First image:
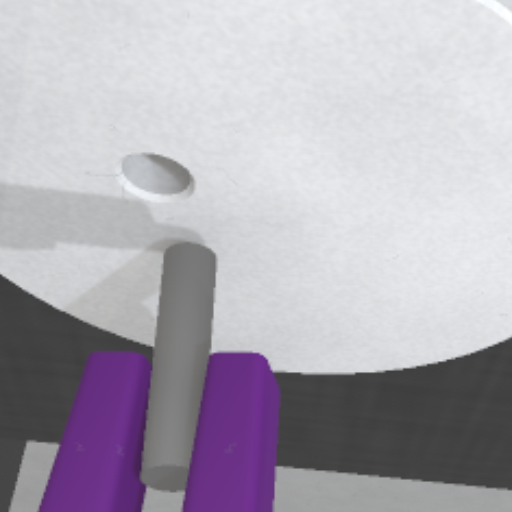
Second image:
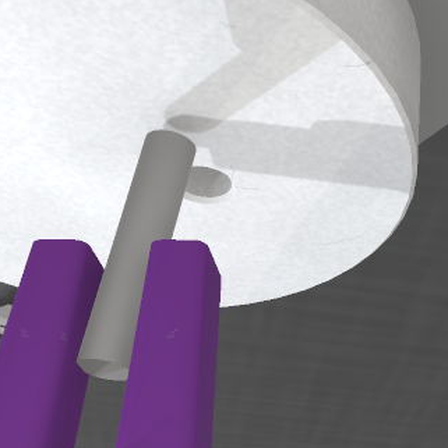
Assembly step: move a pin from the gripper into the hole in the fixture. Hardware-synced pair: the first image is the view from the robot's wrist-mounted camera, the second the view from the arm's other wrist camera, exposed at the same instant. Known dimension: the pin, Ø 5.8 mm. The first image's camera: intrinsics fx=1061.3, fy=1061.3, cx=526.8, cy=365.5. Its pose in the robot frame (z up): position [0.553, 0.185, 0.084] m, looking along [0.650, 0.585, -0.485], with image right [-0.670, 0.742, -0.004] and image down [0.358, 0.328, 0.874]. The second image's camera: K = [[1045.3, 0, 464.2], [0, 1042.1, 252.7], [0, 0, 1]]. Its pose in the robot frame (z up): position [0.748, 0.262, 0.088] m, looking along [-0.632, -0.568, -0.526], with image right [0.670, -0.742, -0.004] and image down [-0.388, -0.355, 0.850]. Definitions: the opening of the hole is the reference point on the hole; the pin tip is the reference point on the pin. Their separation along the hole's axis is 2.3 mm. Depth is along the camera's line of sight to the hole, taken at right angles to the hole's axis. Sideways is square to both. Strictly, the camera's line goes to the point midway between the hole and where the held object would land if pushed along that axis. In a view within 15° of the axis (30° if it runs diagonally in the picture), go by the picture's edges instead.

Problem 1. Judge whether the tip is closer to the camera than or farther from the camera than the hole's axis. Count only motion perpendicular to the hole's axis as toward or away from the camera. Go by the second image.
closer
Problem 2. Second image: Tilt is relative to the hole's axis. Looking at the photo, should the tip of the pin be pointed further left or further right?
It should be pointed further left.
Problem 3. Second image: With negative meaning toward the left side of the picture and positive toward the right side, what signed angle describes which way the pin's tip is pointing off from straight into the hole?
+5°
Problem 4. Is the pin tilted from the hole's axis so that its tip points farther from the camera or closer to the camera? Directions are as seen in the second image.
closer
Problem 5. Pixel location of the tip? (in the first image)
[190, 258]
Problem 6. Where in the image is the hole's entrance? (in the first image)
[155, 178]
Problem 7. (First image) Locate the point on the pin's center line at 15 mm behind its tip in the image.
[180, 368]
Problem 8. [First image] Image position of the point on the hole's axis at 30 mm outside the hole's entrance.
[98, 435]
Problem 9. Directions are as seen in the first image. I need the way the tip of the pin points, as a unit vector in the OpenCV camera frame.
[-0.10, -0.84, 0.54]
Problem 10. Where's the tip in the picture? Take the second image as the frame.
[170, 144]
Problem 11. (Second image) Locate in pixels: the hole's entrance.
[202, 185]
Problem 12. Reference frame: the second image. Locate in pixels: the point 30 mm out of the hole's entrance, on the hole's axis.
[166, 405]
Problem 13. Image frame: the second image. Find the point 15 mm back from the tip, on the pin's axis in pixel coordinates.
[137, 258]
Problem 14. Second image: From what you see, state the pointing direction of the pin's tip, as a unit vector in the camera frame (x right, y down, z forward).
[0.11, -0.88, 0.47]
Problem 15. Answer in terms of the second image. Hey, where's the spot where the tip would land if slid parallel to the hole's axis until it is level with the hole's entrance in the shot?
[173, 128]
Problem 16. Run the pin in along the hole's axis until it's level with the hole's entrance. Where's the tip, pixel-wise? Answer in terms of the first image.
[193, 242]
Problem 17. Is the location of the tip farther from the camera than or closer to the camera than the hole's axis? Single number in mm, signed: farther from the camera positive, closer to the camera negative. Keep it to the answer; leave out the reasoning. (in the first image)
10.2
